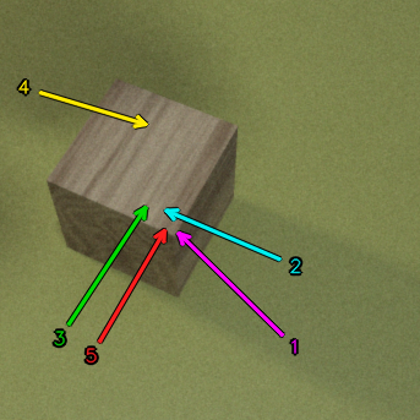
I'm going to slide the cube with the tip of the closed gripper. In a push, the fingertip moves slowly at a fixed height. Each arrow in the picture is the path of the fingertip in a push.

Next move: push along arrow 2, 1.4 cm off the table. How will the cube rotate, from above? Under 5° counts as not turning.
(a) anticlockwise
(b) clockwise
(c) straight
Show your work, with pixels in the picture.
The push goes from [279, 259] to [166, 210].
In the picture, it goes mostly left.
The center of mass is at [147, 189]. Projected to the push's height, it's at [149, 203].
The push's line passes through the center of mass.
Pushing left, through the center of mass, slides it with almost no turn.
Answer: c
